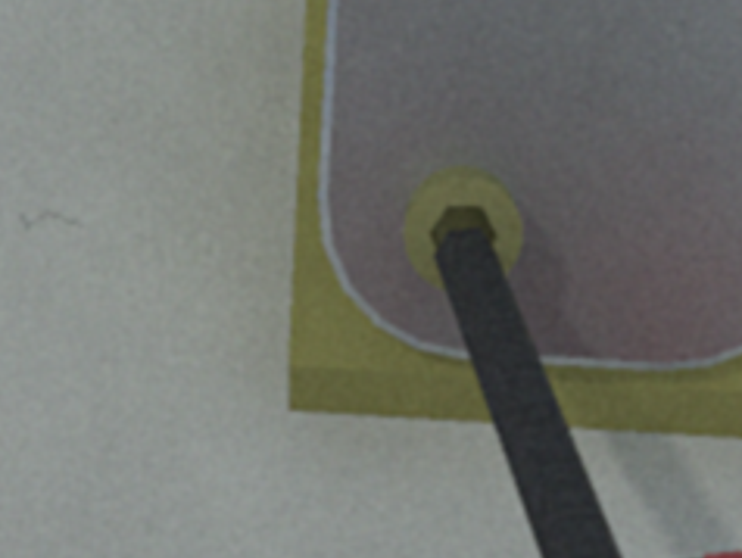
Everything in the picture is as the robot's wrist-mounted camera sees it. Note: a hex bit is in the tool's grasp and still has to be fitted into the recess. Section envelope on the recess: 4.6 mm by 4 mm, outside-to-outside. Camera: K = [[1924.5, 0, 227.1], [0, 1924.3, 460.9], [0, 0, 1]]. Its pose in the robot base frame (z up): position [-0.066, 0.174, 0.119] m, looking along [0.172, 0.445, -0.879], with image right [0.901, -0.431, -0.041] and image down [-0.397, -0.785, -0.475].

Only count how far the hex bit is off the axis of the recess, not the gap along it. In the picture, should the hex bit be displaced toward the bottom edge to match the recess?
No
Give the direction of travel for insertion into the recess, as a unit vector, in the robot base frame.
[0.36, 0.60, -0.72]
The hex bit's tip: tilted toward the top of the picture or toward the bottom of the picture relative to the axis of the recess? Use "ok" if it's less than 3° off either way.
up
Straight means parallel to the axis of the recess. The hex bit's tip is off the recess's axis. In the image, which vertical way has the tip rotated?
Up
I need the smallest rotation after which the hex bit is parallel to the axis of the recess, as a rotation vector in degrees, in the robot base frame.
[-19, 3, -7]
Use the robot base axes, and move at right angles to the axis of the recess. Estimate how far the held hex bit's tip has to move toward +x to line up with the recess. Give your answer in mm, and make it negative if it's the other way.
0.2
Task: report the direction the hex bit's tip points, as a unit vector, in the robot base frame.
[0.29, 0.84, -0.45]
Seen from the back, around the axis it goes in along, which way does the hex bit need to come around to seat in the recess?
Clockwise
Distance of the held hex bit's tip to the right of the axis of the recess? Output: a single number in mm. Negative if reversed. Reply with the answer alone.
0.0
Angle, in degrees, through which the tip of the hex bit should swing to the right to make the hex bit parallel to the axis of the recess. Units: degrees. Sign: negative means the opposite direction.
10
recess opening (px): (463, 235)
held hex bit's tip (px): (463, 250)
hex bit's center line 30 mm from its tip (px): (566, 518)
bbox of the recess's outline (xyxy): [430, 205, 496, 266]
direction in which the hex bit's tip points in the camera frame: [-0.08, -0.56, 0.82]
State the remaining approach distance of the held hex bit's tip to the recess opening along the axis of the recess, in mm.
Can't tell exactly when looking along the axis: probably 0 to 9 mm. A side view would settle it.
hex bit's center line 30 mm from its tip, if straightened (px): (476, 349)
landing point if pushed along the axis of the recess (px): (462, 245)
